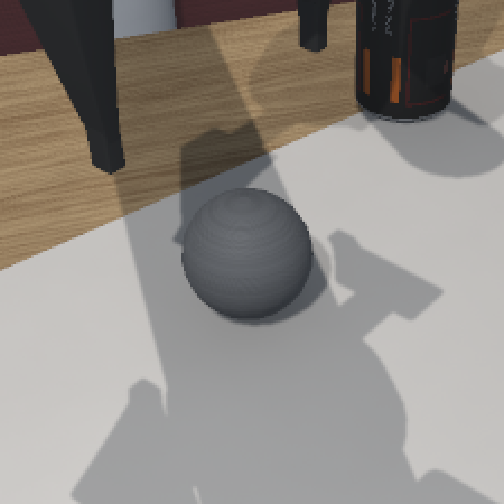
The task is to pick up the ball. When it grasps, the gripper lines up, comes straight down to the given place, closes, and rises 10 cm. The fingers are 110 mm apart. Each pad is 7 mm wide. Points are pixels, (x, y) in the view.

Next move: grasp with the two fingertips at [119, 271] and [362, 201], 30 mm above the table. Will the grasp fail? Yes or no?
No
